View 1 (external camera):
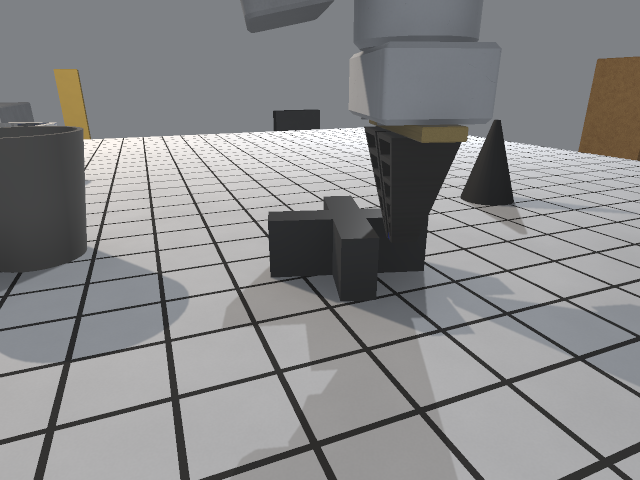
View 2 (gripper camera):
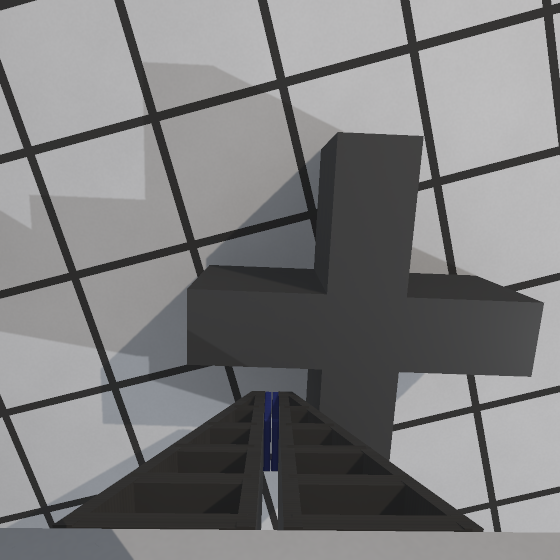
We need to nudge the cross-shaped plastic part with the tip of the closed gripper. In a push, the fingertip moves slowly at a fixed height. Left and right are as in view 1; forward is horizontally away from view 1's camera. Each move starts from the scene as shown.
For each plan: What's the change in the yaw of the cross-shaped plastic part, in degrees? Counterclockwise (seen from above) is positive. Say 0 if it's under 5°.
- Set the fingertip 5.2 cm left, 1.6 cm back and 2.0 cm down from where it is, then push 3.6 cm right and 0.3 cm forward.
29
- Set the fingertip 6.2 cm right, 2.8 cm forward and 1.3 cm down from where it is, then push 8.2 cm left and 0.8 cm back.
0
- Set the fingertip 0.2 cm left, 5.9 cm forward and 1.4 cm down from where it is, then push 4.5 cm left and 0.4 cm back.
38
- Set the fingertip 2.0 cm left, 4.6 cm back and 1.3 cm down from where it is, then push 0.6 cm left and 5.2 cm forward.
0
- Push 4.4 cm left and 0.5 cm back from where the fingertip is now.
-33
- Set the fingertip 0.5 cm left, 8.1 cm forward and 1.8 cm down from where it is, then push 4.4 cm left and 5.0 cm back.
48
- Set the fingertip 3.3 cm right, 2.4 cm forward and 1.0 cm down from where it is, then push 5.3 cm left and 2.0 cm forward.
23
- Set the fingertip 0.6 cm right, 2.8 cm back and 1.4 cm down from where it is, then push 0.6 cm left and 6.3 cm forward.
36
